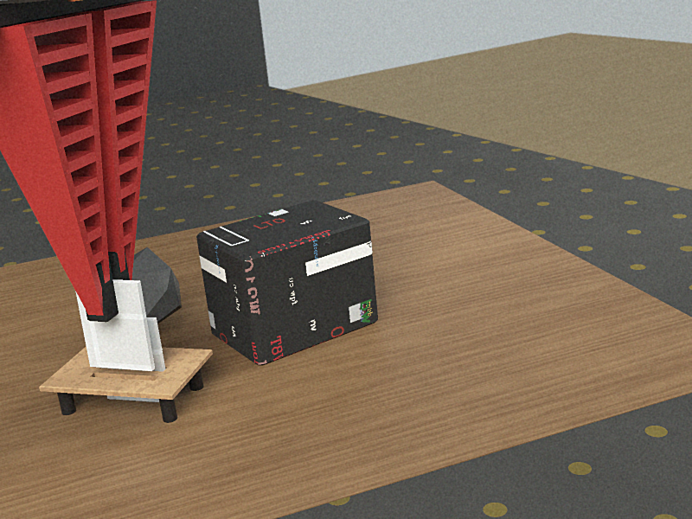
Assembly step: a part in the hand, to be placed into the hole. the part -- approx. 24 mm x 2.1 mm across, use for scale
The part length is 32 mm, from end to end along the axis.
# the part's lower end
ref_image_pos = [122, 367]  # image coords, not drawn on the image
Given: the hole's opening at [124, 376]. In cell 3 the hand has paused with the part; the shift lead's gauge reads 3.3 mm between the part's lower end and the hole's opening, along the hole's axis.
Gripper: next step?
It's lined up and straight, so guide it straight in.
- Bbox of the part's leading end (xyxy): [90, 364, 155, 371]
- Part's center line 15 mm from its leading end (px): [115, 327]
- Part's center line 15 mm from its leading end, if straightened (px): [114, 328]
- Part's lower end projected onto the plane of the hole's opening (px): [124, 376]
